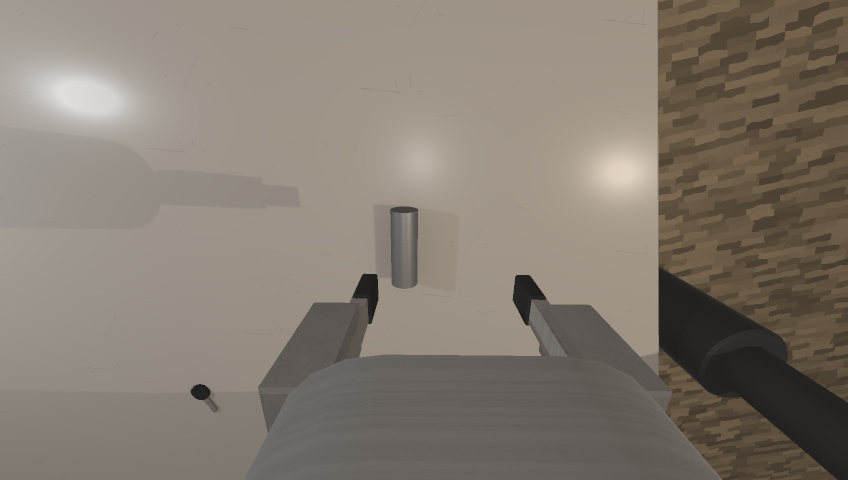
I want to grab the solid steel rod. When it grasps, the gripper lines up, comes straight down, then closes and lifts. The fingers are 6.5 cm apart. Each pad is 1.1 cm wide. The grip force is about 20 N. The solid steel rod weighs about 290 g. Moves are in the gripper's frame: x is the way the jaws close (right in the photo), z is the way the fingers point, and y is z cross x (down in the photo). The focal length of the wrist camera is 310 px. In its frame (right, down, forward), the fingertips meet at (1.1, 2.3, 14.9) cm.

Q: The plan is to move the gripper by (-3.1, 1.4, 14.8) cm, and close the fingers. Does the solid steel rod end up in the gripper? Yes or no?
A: Yes

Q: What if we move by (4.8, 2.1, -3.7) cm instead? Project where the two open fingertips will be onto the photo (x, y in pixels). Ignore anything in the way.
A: (490, 381) and (658, 382)

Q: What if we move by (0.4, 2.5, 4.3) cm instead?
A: (395, 290) and (498, 291)

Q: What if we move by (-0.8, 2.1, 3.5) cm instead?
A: (375, 290) and (482, 291)

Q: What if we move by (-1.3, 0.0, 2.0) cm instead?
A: (359, 269) and (479, 270)

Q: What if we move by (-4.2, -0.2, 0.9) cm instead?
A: (296, 273) and (425, 274)

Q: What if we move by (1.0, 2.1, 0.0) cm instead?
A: (400, 324) and (529, 325)

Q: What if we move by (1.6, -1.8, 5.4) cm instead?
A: (415, 220) and (518, 221)

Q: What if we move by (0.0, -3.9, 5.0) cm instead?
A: (387, 187) and (497, 188)
